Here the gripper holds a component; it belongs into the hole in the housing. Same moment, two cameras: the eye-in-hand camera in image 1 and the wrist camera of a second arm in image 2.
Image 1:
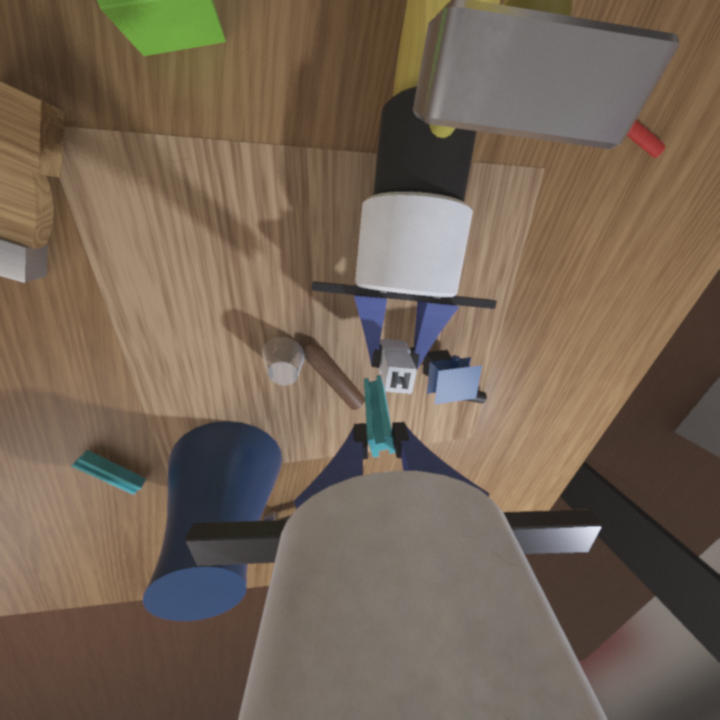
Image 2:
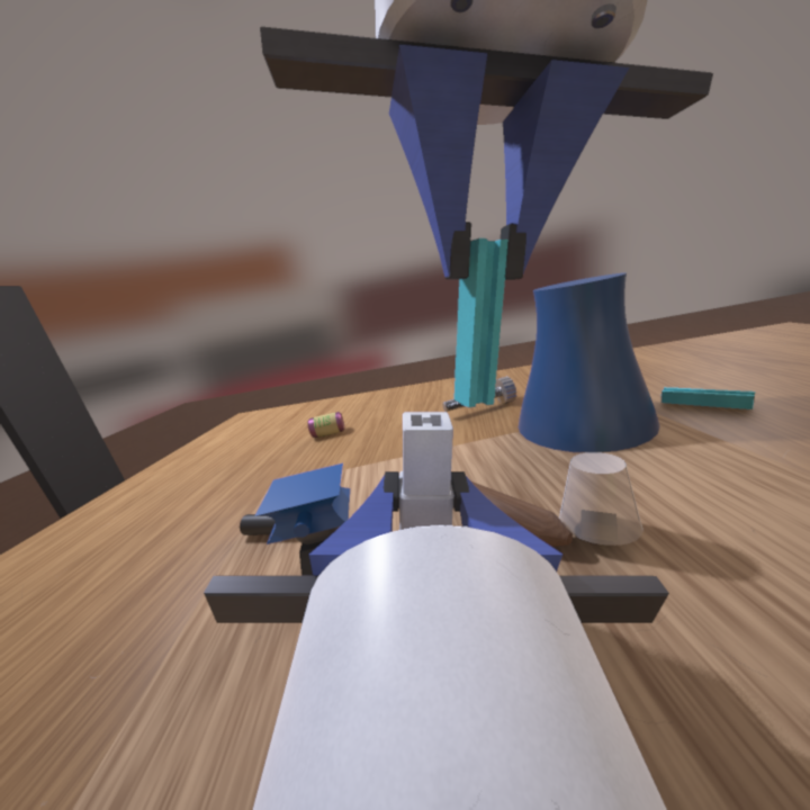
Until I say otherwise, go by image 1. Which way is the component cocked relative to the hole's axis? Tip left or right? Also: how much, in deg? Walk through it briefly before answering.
Tip at [374, 383]
50 mm back along its center line: [380, 438]
If it were straight, that would be at [381, 436]
The difference has a component of 0.9 px left
At about 2.13 px/mm, that's 0.9 / 2.13 = 0.4 mm
Its back end leans asin(0.4 / 50) = 0° that way
Answer: 0°

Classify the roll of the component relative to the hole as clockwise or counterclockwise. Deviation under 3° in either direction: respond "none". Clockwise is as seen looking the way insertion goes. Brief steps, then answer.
Across its tip, its midline runs from [365, 385] to [382, 381]
Matched to the hole, that would run from [365, 383] to [382, 384]
So it's rolled about 21° counterclockwise
Answer: Counterclockwise

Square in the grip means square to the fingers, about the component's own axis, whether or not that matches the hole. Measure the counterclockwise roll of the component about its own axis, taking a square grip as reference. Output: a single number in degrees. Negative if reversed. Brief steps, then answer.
Across its tip, its midline runs from [365, 385] to [382, 381]
Square in the fingers, that would run from [365, 384] to [382, 383]
So it's rolled about 13° counterclockwise
Answer: 13

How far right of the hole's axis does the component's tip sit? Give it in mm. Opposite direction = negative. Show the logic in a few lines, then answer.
Tip at [374, 383], hole at [400, 380]
Gap along the axis ≈ 7.4 mm
Pushed straight in, it lands at [373, 378]
Its miss has a component of 25.8 px left
Scale that way ≈ 1.54 px/mm
Offset = 25.8 / 1.54 = 16.8 mm
Answer: -16.8

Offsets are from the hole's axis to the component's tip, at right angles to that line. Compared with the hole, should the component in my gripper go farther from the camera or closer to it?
It should go farther from the camera.

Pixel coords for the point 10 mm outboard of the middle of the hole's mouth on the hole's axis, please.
[402, 388]

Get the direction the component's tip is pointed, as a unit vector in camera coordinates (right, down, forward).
[-0.02, -0.44, 0.90]

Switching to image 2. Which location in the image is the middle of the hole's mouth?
[426, 420]

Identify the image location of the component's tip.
[473, 402]

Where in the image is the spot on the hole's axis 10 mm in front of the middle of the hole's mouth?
[427, 395]

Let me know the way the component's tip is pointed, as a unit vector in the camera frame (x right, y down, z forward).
[0.00, 0.95, 0.31]

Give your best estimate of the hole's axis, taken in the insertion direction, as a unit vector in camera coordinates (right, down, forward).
[0.00, 0.94, 0.33]

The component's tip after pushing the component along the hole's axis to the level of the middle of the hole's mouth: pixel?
[472, 420]
